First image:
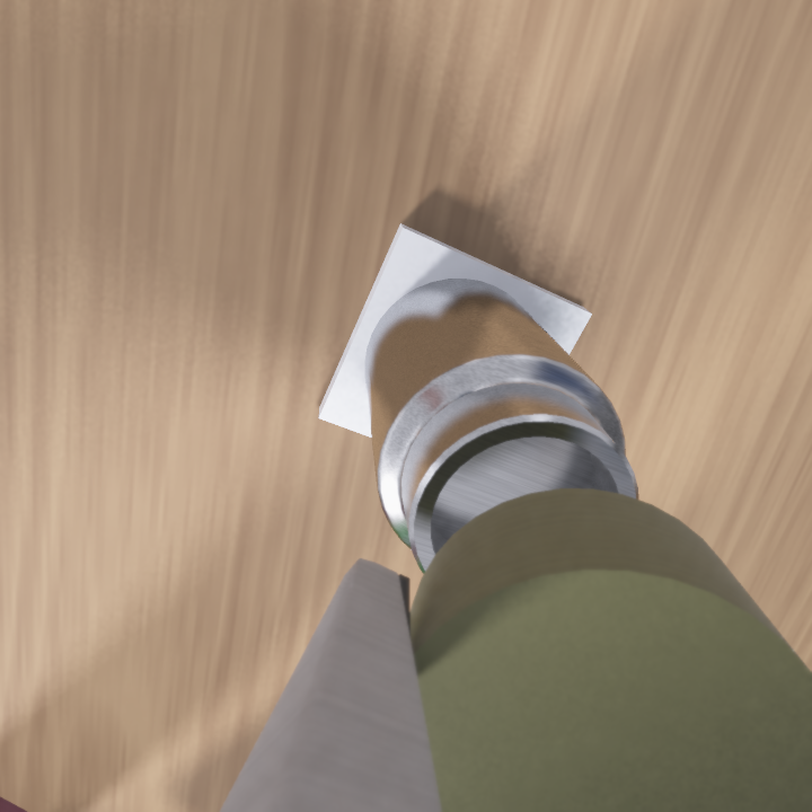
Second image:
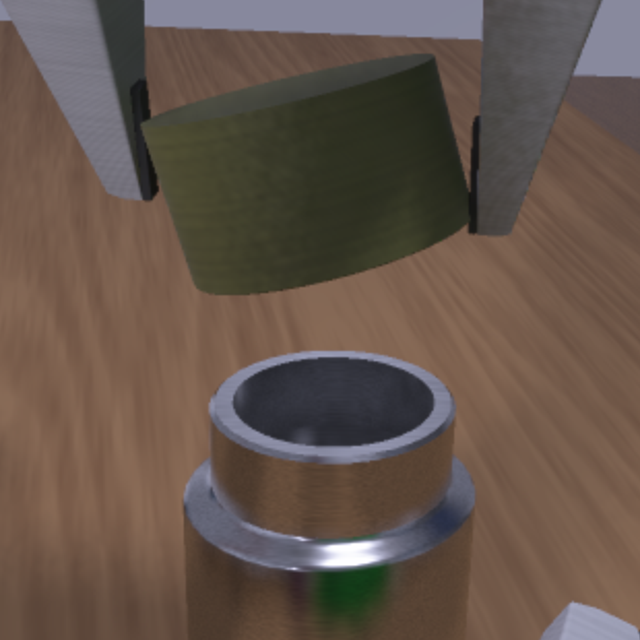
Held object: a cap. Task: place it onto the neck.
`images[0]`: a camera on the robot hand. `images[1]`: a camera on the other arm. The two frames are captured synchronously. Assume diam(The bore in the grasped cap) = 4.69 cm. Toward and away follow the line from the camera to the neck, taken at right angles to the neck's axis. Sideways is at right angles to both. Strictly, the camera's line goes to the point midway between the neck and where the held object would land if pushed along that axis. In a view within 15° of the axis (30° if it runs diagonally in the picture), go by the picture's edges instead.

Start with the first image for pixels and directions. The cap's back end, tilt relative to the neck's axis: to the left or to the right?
left
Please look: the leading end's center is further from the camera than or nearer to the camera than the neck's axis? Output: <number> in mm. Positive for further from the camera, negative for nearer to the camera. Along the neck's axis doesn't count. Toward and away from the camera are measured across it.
0.8
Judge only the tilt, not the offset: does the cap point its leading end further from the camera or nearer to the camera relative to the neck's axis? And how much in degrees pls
further, 17.2°
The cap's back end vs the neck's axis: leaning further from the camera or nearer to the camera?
nearer
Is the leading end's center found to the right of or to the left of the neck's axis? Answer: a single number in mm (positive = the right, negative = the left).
-1.4
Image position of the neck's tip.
[526, 523]
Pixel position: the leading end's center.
[573, 647]
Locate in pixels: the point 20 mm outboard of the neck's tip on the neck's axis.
[556, 589]
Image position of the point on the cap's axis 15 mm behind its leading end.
[585, 707]
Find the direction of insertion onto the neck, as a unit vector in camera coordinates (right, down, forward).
[-0.09, -0.40, 0.91]
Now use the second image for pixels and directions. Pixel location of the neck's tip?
[335, 398]
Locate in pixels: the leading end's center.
[336, 245]
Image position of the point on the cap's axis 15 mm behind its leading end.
[313, 165]
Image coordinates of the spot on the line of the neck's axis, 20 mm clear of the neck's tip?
[337, 303]
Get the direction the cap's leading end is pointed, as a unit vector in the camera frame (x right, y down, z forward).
[0.20, 0.93, 0.32]
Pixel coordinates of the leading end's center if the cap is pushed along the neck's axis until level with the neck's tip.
[333, 402]
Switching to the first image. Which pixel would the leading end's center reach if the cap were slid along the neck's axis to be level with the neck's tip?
[521, 529]
